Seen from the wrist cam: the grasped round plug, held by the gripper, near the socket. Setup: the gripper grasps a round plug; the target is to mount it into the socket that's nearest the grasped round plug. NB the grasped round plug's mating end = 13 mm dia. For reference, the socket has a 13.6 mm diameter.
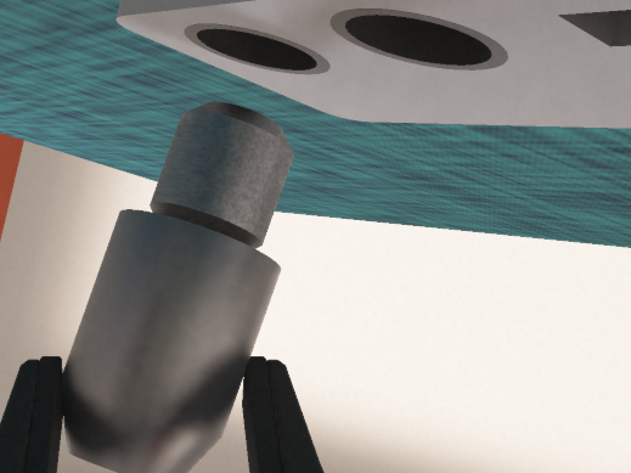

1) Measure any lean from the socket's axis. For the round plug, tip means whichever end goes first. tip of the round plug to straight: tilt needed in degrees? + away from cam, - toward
-7°

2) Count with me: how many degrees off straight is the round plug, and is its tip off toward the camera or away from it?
7 degrees, away from the camera.

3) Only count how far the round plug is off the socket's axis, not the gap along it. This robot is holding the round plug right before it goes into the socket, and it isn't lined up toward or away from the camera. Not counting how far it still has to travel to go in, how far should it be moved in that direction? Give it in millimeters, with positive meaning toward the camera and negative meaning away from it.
-2.1 mm

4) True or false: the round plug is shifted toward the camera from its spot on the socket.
True

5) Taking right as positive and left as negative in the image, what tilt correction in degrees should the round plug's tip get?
-5°
